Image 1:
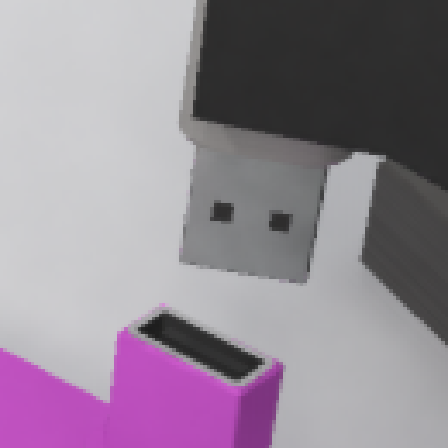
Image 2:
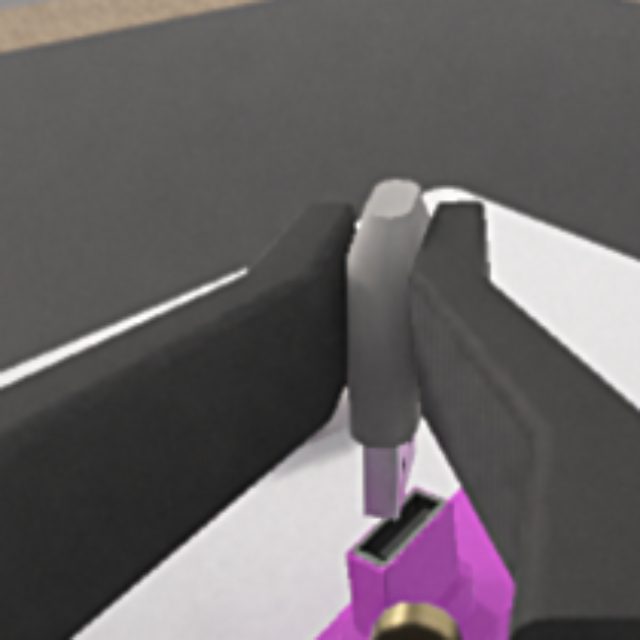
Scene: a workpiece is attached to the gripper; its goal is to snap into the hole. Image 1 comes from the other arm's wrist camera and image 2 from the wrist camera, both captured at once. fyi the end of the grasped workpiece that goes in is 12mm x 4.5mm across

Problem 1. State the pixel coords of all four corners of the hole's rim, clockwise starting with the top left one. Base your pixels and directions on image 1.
(134, 330), (164, 311), (267, 362), (237, 382)

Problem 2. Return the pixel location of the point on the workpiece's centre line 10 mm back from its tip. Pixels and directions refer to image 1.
(261, 162)

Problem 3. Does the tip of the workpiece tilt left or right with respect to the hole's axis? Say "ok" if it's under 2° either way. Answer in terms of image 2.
left

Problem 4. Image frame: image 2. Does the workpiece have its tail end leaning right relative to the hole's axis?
yes

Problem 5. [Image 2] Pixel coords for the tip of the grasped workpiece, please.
(390, 484)

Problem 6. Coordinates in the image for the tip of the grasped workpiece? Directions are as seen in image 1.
(244, 264)

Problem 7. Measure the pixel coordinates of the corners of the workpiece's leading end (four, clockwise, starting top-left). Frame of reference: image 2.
(383, 452), (415, 454), (397, 520), (362, 517)

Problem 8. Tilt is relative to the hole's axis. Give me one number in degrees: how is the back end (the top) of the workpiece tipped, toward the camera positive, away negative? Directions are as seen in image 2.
+3°

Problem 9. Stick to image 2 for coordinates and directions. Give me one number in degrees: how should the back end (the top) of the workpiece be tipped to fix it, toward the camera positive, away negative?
-3°

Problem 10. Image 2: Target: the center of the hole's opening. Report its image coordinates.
(400, 525)

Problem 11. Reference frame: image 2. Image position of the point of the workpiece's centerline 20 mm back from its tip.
(391, 356)

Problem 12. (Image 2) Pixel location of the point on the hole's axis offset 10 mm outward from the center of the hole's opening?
(393, 465)

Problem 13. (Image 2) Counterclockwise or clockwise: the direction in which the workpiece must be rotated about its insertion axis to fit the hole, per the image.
clockwise

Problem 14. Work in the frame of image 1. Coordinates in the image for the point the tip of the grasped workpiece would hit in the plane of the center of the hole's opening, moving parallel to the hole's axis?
(231, 350)

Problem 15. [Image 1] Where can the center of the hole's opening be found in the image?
(200, 346)

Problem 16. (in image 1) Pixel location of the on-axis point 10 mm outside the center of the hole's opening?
(213, 253)

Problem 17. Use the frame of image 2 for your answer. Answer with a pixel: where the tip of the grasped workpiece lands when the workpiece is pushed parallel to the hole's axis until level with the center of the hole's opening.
(396, 542)

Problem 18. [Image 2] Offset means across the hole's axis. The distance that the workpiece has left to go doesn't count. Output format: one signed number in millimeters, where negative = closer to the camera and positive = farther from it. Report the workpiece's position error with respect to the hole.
-2.9

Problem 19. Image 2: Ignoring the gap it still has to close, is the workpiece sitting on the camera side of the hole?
Yes
